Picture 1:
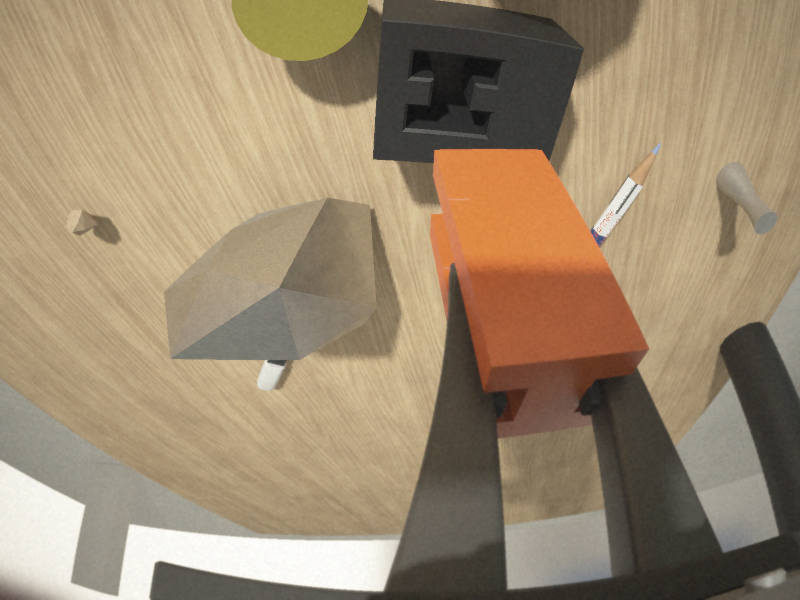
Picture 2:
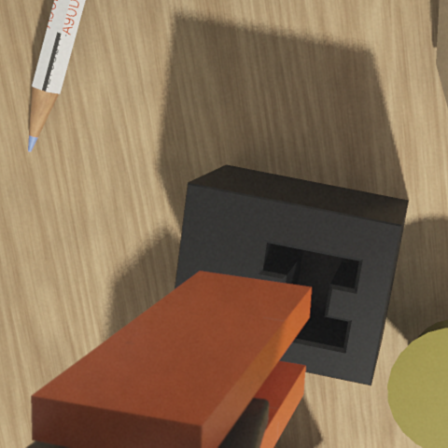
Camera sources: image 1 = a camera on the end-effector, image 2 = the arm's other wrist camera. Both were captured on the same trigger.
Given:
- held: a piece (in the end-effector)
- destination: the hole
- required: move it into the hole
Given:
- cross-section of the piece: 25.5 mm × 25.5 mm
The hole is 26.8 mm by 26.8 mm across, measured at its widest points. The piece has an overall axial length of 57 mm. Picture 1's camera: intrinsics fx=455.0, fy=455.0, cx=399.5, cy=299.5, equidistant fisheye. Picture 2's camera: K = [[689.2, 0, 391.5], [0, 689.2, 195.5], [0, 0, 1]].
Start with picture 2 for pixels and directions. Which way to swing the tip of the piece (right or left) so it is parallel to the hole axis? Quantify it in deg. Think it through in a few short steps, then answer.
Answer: Tip at (252, 332)
30 mm back along its center line: (194, 399)
If it were straight, that would be at (206, 397)
The difference has a component of 11.8 px left
At about 5.42 px/mm, that's 11.8 / 5.42 = 2.2 mm
Its rear end leans asin(2.2 / 30) = 4° that way, so its tip points right
=> 4° left

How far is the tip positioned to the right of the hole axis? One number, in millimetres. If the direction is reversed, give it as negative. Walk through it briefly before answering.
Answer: Tip at (252, 332), hole at (304, 297)
Gap along the axis ≈ 43.2 mm
Pushed straight in, it lands at (294, 274)
Its miss has a component of 10.1 px left
Scale that way ≈ 3.47 px/mm
Offset = 10.1 / 3.47 = 2.9 mm
=> -2.9

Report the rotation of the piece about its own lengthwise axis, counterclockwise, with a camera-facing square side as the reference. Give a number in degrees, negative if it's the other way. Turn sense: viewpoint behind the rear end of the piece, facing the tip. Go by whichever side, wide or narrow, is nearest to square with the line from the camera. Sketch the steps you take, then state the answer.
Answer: Across its tip, its midline runs from (197, 324) to (307, 341)
Square to the camera, that would run from (208, 295) to (295, 370)
So it's rolled about 35° counterclockwise
=> +35

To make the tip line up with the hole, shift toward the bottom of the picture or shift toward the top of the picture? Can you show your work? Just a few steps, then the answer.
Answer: Tip at (252, 332), hole at (304, 297)
Gap along the axis ≈ 43.2 mm
Pushed straight in, it lands at (294, 274)
Its miss has a component of 22.5 px toward the top of the picture
Scale that way ≈ 3.36 px/mm
Offset = 22.5 / 3.36 = 6.7 mm
=> Down

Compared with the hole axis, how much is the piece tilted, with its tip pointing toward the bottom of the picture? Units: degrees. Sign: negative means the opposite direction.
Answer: -1

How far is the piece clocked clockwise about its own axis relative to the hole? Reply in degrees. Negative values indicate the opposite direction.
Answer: -5
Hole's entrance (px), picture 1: (452, 96)
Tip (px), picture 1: (483, 194)
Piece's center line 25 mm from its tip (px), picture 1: (509, 265)
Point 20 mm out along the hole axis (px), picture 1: (460, 125)
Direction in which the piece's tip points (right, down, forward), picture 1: [-0.08, -0.75, 0.66]
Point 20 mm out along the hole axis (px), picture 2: (289, 323)
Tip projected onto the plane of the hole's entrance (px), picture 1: (462, 114)

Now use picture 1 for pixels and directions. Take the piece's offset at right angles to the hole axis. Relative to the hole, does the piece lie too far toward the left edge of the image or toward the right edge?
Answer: It lies too far toward the right edge.

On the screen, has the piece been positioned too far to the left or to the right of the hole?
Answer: It has been positioned too far to the right.
